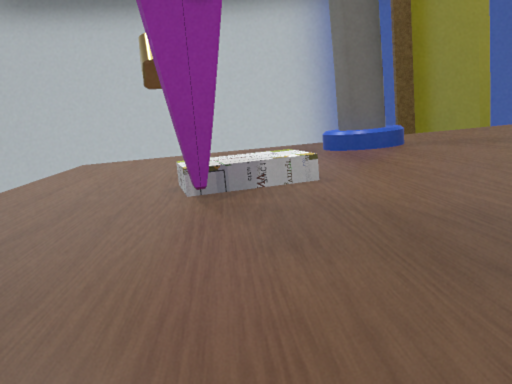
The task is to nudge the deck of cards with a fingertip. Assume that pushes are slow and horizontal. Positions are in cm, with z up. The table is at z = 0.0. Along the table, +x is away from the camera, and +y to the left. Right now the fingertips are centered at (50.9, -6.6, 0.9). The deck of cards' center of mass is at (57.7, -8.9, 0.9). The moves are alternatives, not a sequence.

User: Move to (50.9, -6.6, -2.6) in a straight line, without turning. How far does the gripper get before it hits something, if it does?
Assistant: About 0.9 cm

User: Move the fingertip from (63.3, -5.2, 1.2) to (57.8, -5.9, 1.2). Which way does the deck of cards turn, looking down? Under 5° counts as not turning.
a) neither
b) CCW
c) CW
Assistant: b

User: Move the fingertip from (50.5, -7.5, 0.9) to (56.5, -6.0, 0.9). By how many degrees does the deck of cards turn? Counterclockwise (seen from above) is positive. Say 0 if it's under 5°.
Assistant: -29

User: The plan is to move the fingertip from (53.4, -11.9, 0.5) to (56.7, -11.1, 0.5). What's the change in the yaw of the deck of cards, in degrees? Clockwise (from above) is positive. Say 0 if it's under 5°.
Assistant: -16

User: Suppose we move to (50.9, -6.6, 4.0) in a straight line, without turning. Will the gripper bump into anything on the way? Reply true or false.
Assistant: false

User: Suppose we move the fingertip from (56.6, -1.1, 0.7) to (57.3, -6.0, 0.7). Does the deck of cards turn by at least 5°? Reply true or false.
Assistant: false

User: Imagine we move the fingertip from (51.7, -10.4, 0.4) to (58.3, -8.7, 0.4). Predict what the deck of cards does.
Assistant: It slides along with almost no turn.

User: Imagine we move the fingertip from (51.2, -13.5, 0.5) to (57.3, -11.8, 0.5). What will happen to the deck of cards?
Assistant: It slides, and turns counterclockwise by about 25° (seen from above).

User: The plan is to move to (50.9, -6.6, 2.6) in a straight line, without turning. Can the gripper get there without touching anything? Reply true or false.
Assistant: true

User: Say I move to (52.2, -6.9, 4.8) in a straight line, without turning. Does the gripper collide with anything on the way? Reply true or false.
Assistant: false

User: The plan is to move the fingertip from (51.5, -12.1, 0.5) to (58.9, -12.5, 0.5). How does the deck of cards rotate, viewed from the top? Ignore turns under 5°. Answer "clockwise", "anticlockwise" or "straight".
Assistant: anticlockwise
